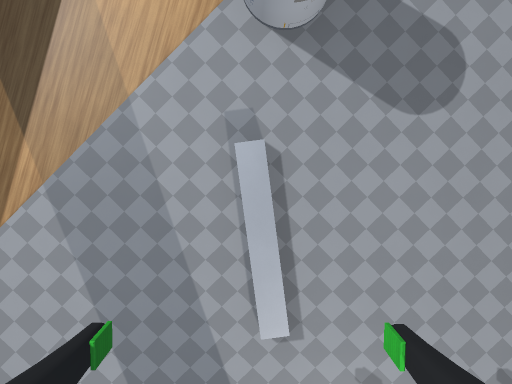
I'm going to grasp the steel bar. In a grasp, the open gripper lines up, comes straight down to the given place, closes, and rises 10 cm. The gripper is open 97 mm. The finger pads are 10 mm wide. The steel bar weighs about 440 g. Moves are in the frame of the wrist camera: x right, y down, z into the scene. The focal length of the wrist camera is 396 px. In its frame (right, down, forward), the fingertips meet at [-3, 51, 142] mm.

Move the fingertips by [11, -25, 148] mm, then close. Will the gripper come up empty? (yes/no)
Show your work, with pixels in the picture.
Open fingertips: [201, 227] and [333, 228]
Their height above the table: 21 mm
Way in: clear.
Between the pads: nothing. They close 4 mm short of it.
Answer: yes

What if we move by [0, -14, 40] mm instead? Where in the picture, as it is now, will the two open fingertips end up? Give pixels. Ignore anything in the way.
[144, 272] and [355, 273]

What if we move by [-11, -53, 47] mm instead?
[125, 186] and [329, 188]
